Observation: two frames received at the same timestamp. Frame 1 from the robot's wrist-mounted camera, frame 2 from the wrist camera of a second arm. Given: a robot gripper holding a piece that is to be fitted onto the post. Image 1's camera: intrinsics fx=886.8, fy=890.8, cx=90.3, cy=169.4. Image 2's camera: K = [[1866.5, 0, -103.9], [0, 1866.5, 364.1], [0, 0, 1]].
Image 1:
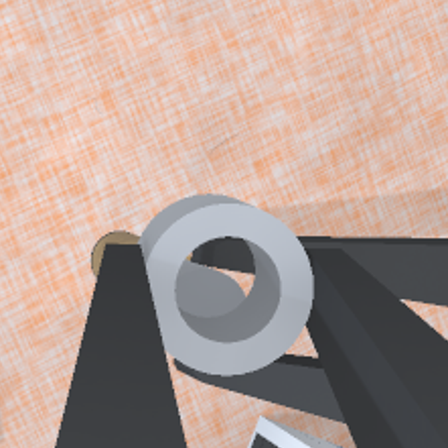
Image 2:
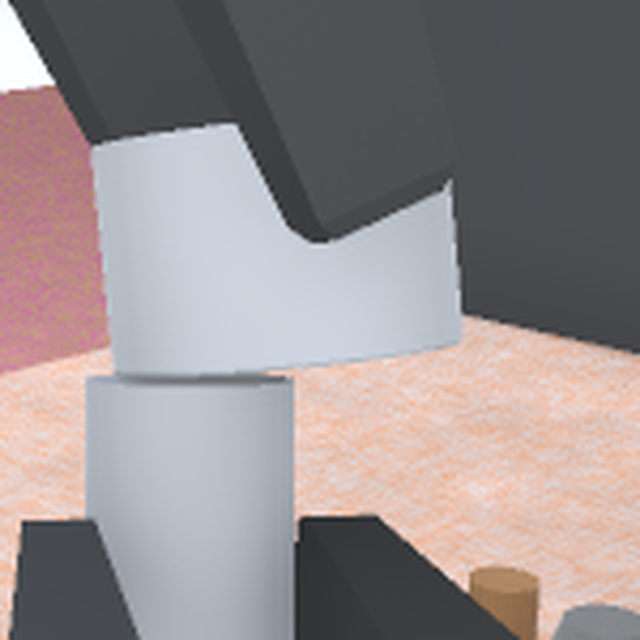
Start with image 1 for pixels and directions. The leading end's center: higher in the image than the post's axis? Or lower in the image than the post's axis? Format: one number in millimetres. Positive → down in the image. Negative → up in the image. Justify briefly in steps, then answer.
Leading end at (208, 270), post at (205, 314)
Gap along the axis ≈ 1.4 mm
Pushed straight on, it lands at (206, 269)
Its miss has a component of 44.7 px up in the image
Scale that way ≈ 6.3 px/mm
Offset = 44.7 / 6.3 = 7.1 mm
So: -7.1
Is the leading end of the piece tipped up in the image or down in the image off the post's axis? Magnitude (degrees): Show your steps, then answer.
Leading end at (208, 270)
10 mm back along its center line: (219, 281)
If it were straight, that would be at (221, 275)
The difference has a component of 6.4 px down in the image
At about 6.84 px/mm, that's 6.4 / 6.84 = 0.9 mm
Its tail end leans asin(0.9 / 10) = 5° that way, so its leading end points up in the image
So: Up, 5°
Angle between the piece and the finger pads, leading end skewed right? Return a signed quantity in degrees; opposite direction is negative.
0
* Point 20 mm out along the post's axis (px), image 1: (233, 332)
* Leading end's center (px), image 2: (285, 357)
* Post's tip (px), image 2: (189, 378)
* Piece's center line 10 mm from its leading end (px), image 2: (272, 216)
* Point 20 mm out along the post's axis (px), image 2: (189, 92)
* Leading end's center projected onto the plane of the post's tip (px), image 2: (285, 376)
